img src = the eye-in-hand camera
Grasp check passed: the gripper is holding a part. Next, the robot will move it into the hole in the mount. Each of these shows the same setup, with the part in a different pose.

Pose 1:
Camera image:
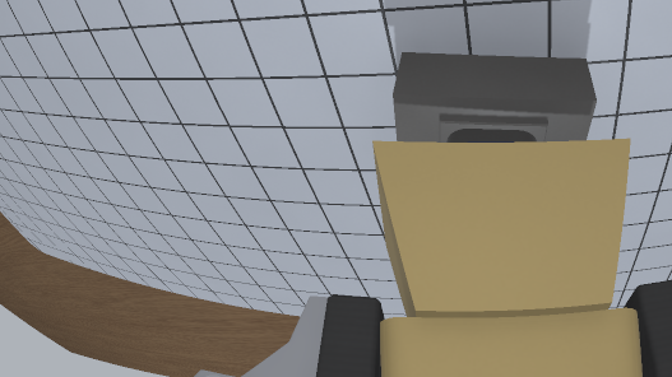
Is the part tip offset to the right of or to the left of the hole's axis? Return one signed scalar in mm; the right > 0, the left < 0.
0.4
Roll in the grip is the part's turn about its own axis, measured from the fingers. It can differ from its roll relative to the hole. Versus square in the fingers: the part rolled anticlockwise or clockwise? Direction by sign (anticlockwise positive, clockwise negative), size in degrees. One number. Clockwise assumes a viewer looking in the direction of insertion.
0
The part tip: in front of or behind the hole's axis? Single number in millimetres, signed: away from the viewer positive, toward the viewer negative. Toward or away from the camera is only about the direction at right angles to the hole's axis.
-7.9
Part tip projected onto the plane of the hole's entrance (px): [493, 122]

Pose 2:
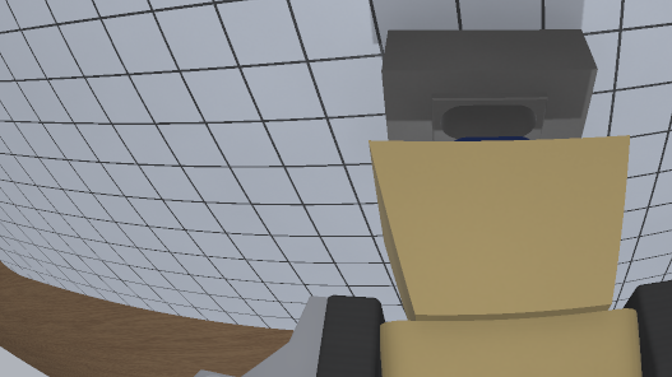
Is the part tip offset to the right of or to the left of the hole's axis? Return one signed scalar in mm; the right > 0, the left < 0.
0.0
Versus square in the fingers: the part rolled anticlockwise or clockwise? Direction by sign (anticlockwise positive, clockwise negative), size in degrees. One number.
0
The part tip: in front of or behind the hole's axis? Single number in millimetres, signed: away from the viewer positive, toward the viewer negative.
0.0
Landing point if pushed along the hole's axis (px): [488, 122]

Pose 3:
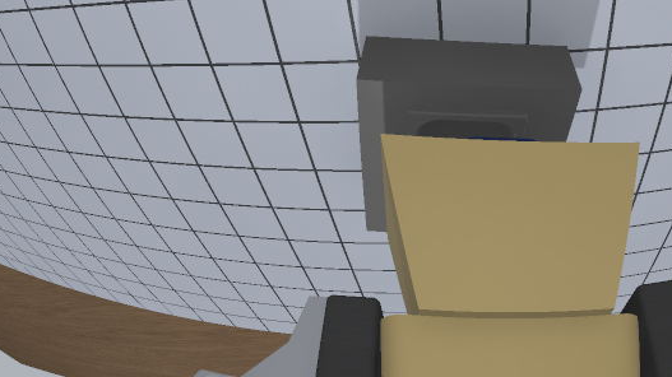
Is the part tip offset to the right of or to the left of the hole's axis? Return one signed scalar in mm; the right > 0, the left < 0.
7.5
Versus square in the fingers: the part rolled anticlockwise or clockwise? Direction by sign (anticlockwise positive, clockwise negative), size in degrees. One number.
-2
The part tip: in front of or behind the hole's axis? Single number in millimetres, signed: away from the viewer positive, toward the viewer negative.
1.4
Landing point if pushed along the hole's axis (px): [499, 140]

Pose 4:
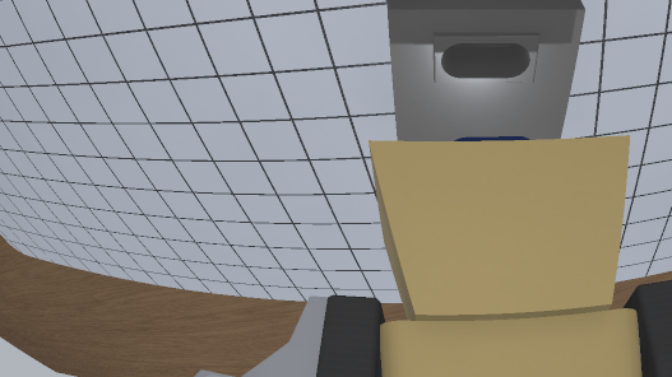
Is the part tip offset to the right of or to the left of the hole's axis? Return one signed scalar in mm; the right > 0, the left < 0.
-0.9
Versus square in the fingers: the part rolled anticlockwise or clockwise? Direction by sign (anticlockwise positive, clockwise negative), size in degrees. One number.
0
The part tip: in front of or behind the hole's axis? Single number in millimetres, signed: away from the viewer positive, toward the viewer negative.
5.7
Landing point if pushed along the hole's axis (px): [484, 79]

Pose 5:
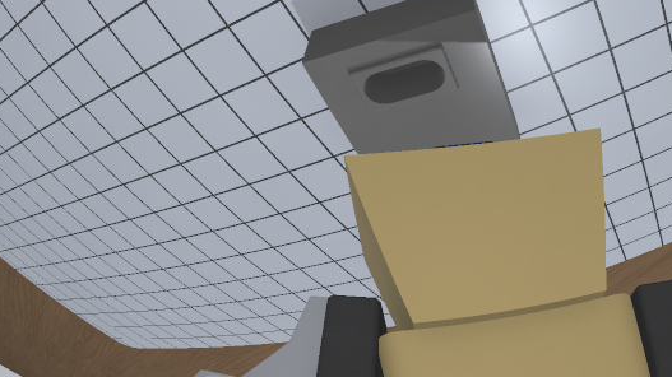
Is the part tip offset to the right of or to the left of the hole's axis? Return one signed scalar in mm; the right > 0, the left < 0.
13.3
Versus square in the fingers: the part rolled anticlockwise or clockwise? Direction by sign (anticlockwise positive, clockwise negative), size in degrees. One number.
0
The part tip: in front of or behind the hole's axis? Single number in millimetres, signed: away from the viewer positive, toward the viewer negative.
-0.7
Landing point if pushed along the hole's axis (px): [453, 78]
